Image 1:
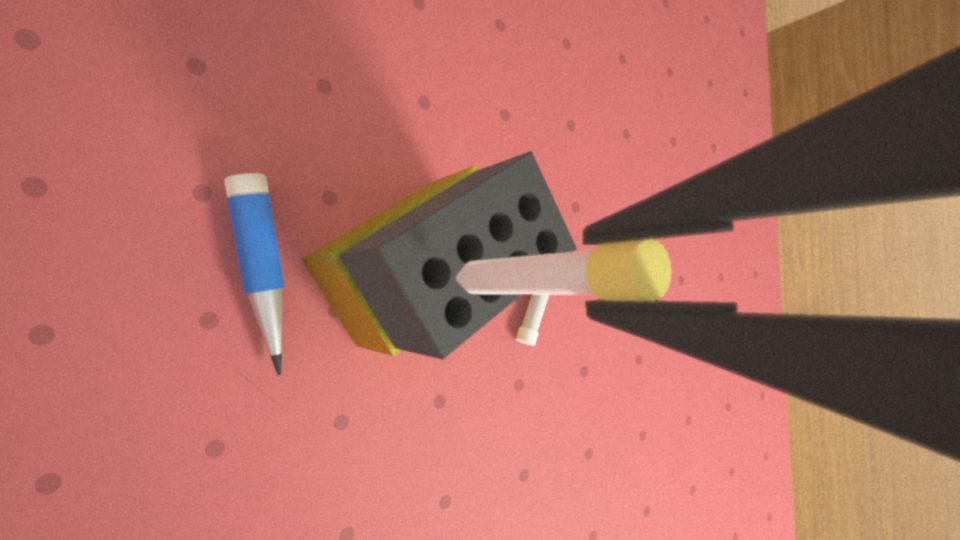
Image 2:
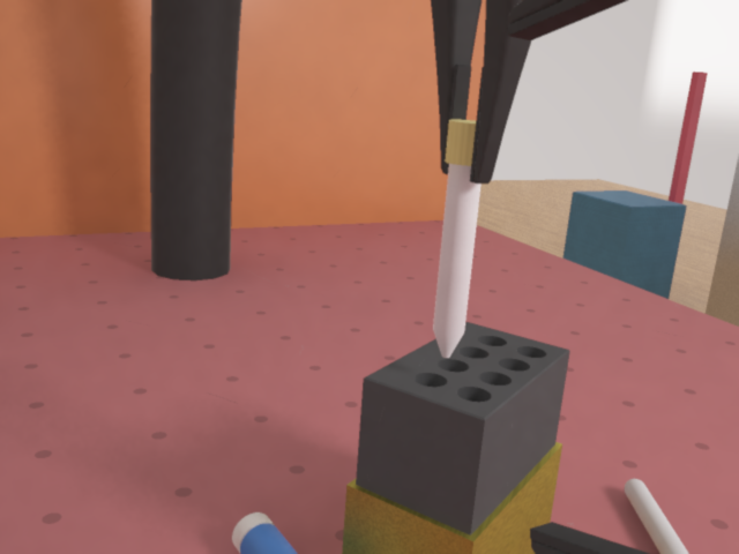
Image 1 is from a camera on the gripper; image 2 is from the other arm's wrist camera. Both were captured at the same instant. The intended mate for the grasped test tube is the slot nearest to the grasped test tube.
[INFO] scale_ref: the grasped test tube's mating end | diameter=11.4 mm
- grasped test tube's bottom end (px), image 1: (459,278)
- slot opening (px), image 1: (436,273)
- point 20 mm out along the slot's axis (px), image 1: (464,271)
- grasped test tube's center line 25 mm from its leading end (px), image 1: (498,276)
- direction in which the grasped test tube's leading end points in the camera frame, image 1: [-0.55, 0.03, 0.84]
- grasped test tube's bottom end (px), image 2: (445,356)
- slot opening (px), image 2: (430,379)
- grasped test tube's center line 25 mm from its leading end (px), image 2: (452,291)
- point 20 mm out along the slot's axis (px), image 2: (435,329)
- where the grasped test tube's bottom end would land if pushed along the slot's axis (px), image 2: (443,380)
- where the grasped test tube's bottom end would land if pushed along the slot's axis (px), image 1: (446,278)
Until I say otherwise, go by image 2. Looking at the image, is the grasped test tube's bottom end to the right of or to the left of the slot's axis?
right
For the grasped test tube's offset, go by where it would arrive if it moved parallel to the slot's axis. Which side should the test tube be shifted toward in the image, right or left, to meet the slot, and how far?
Left, 5 mm
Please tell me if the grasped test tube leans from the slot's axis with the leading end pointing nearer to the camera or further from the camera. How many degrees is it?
0°
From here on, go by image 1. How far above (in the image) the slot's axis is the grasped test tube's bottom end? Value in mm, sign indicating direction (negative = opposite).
-2
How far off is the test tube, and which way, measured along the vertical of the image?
2 mm toward the bottom
